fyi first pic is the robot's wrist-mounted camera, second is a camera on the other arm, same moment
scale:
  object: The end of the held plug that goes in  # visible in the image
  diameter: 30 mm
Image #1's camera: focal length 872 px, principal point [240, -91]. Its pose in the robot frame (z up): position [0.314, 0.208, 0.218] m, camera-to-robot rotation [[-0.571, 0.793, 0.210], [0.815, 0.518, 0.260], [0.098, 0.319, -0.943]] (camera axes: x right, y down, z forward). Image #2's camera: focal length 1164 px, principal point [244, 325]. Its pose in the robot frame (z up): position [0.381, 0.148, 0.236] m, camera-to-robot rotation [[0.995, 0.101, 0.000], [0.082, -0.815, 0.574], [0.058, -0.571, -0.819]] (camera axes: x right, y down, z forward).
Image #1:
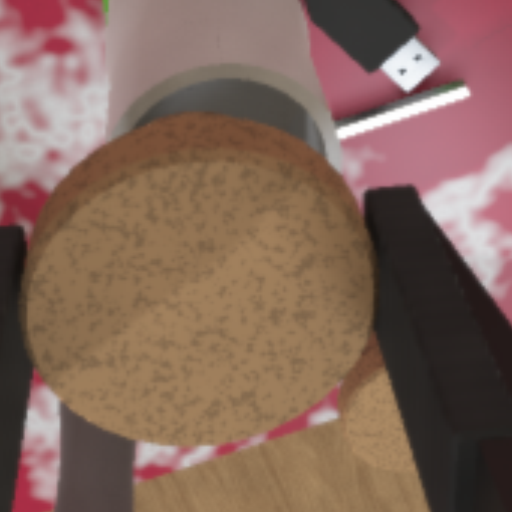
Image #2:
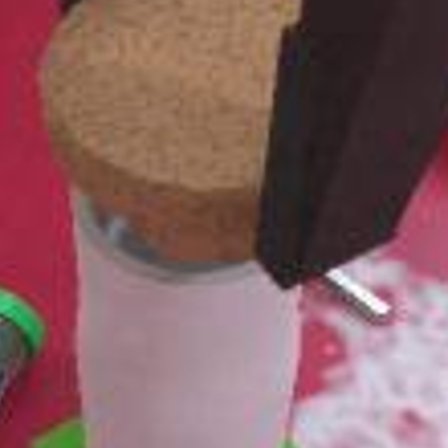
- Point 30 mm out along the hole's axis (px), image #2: [198, 25]
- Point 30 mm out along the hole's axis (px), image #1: [245, 330]
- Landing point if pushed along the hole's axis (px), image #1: [193, 171]
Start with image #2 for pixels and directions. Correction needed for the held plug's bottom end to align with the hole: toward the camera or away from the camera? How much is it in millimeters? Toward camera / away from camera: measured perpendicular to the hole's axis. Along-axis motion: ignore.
Away, 4 mm
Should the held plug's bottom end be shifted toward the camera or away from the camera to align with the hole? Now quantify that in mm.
Away, 4 mm
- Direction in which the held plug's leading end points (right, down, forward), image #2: [-0.04, 0.56, 0.83]
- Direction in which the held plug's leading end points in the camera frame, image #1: [-0.10, -0.30, 0.95]
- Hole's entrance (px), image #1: [224, 170]
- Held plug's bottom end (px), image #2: [208, 189]
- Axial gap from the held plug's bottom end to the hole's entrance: 4 mm
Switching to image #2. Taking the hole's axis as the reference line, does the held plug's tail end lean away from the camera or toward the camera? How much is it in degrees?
Toward, 1 deg
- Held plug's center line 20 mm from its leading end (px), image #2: [210, 84]
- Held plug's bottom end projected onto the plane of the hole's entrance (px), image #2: [207, 210]
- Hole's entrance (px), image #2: [193, 189]
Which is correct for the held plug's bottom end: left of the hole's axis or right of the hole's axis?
Right
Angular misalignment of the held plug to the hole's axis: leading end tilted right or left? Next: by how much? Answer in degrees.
Right, 1 deg
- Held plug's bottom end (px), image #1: [194, 190]
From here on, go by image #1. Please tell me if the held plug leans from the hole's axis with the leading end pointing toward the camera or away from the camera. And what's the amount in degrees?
Away, 1 deg
